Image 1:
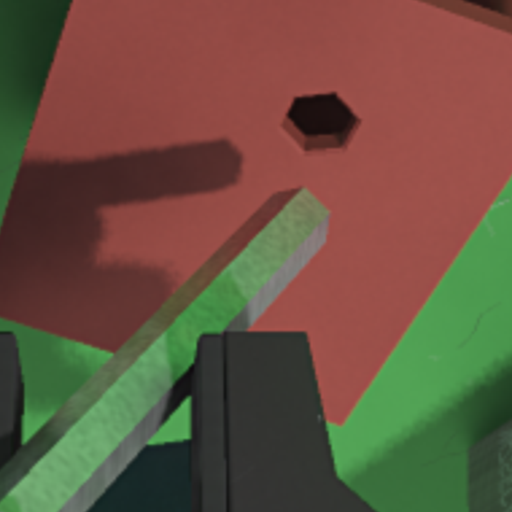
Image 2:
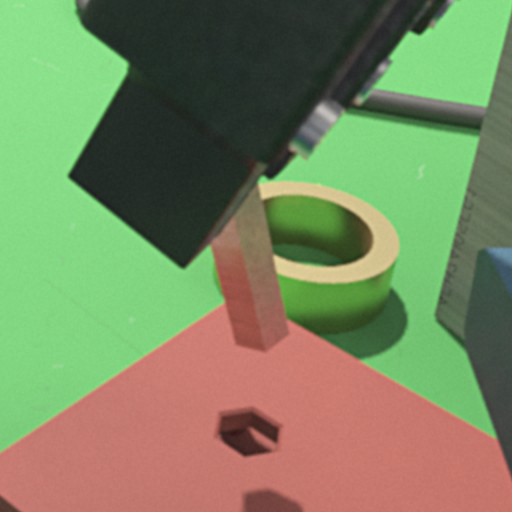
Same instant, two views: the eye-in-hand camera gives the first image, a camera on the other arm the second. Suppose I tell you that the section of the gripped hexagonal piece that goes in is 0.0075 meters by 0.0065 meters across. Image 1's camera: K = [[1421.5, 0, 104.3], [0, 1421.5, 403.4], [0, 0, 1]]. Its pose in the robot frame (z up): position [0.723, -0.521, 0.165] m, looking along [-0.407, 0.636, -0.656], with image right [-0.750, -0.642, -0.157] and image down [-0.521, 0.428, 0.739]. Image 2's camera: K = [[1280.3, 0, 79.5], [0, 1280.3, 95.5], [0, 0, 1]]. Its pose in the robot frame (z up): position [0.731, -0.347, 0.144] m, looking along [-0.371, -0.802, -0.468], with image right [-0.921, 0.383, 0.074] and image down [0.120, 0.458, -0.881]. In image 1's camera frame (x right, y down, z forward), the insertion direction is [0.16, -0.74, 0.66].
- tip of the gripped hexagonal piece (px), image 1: (300, 216)
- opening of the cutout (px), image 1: (318, 124)
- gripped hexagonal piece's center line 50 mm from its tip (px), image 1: (40, 493)
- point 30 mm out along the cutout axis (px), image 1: (301, 310)
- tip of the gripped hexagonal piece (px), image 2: (260, 328)
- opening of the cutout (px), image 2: (248, 431)
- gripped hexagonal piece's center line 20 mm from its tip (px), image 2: (235, 222)
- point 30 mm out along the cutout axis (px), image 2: (284, 233)
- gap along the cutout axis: 0.017 m
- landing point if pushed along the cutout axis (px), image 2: (241, 433)
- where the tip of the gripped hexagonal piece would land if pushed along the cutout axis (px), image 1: (310, 119)
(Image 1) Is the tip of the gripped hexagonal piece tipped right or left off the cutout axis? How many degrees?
right, 22 deg
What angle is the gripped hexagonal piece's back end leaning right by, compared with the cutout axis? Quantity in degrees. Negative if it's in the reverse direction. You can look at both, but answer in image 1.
-22
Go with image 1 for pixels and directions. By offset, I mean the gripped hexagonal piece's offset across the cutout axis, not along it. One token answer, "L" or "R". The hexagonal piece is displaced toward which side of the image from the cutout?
L
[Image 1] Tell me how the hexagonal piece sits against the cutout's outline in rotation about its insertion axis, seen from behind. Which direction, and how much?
Counterclockwise, 17 degrees
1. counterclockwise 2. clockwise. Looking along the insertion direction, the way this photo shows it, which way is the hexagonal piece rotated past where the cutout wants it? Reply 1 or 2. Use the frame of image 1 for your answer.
1
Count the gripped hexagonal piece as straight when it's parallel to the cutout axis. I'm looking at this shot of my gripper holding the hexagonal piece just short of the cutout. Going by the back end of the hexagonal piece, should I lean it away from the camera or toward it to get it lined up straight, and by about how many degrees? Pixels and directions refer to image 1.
Away from the camera, 10°
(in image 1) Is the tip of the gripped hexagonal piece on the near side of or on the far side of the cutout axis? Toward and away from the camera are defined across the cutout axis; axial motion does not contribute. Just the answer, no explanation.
near side
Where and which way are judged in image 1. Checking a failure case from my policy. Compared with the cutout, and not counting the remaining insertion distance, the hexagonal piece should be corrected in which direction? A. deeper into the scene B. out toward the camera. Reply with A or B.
A
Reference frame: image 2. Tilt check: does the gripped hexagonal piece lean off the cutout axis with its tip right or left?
right
